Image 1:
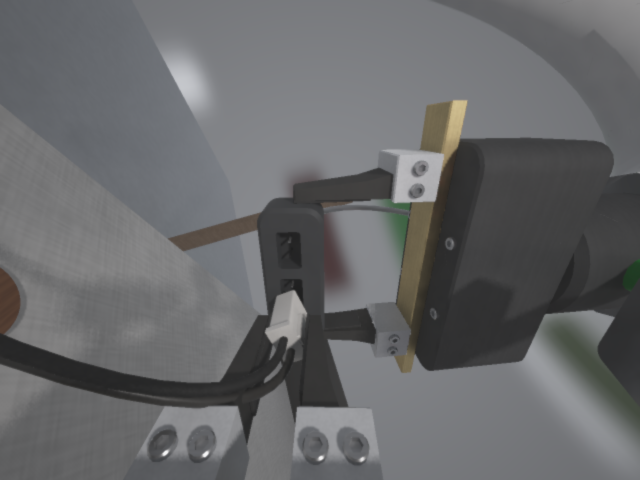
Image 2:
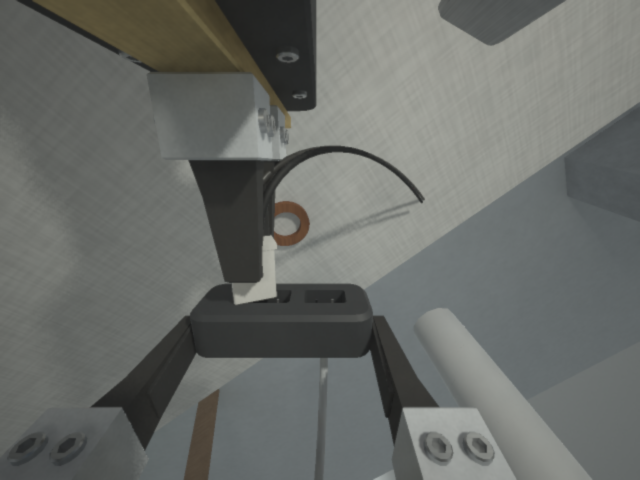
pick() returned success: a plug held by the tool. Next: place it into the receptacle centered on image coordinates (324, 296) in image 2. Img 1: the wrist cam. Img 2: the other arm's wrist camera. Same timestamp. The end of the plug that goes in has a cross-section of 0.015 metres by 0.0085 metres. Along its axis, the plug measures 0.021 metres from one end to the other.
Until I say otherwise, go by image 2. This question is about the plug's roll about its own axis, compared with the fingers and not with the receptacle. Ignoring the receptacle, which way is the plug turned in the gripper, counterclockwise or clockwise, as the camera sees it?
It's turned counterclockwise in the gripper.
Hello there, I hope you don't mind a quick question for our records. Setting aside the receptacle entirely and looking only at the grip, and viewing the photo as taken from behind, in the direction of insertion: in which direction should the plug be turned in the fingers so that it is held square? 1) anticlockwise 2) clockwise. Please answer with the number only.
2
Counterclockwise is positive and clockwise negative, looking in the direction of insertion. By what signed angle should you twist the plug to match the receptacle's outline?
-22°
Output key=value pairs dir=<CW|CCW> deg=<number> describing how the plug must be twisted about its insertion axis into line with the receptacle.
dir=CW deg=22
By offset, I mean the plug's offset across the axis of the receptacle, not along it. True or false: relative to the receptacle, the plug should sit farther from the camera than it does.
False
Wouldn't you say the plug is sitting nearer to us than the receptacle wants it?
No
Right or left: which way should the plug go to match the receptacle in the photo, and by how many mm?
Right, 26 mm
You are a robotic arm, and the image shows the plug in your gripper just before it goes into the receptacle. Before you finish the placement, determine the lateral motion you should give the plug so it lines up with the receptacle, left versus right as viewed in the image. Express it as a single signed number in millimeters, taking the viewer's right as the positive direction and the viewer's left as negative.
+26 mm
